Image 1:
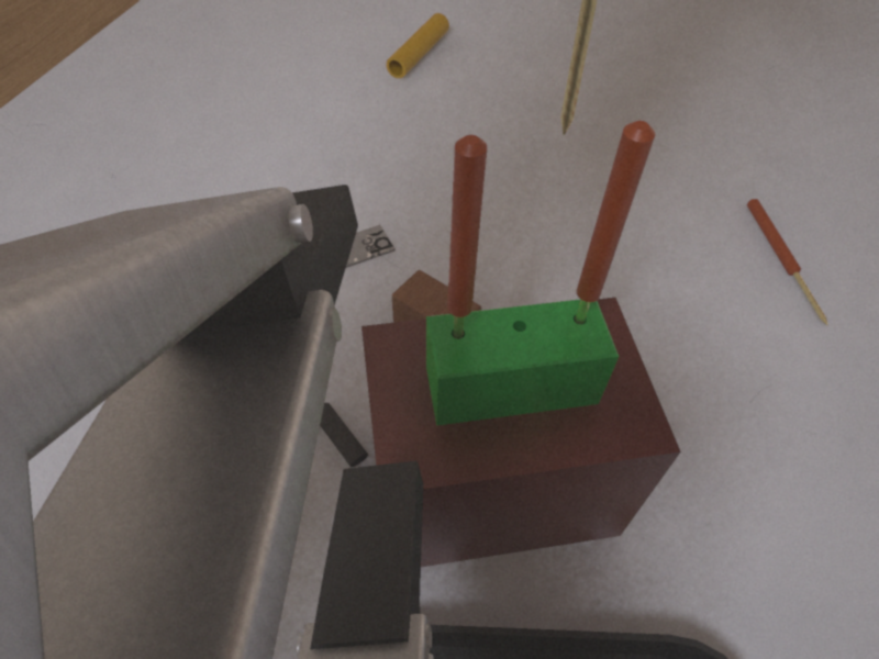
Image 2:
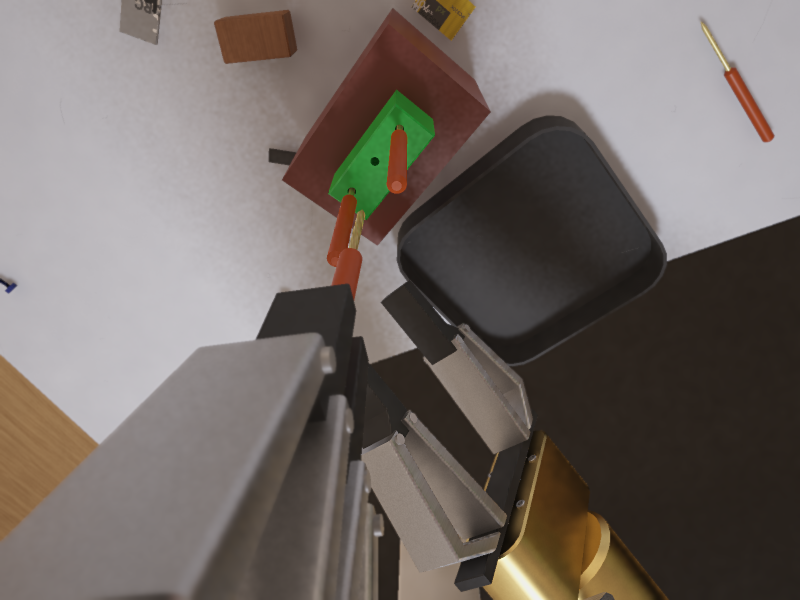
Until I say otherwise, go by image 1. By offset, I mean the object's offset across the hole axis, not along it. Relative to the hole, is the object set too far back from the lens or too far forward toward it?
Too far back from the lens, 4.7 mm.
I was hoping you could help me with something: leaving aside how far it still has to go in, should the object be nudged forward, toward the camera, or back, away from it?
forward
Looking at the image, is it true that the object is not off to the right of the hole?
No
